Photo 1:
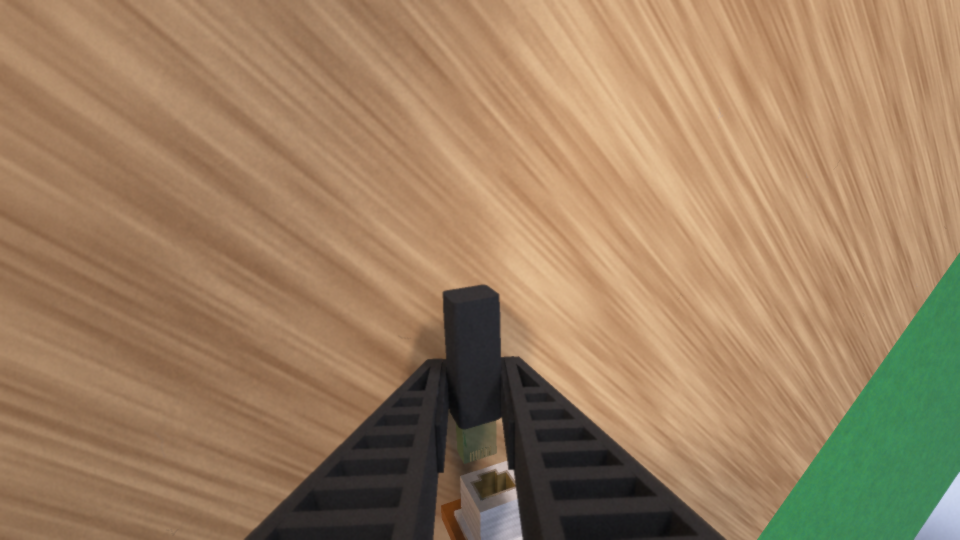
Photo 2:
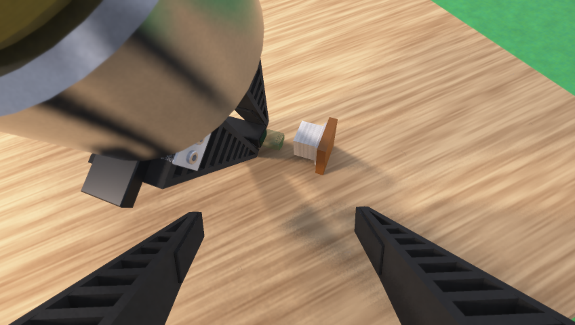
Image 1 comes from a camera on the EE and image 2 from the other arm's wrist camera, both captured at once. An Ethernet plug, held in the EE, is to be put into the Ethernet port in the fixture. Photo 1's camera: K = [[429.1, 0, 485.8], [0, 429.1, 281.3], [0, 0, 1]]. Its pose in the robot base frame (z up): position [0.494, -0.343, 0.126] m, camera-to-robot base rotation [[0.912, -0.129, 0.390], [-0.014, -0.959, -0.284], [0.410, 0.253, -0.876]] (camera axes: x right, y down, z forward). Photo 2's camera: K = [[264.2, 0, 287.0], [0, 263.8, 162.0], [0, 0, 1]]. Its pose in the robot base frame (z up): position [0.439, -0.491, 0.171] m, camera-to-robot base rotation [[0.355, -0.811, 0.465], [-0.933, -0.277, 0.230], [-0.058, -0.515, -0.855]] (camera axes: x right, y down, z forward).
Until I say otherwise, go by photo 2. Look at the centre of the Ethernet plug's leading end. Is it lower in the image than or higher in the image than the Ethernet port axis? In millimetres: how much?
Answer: lower, 6.0 mm
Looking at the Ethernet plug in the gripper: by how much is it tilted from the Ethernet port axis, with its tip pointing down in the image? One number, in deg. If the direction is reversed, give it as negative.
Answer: -0.4
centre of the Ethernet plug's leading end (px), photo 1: (477, 453)
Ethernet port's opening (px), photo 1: (494, 484)
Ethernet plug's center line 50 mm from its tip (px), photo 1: (471, 314)
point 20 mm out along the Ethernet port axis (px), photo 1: (494, 433)
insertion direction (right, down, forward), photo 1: [0.01, 0.96, 0.28]
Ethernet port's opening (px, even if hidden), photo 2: (297, 138)
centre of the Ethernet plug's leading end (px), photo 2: (281, 142)
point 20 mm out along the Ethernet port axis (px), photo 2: (272, 131)
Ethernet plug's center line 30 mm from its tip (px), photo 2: (244, 132)
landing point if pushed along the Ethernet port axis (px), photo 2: (296, 146)
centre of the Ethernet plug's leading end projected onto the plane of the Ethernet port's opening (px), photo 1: (477, 480)
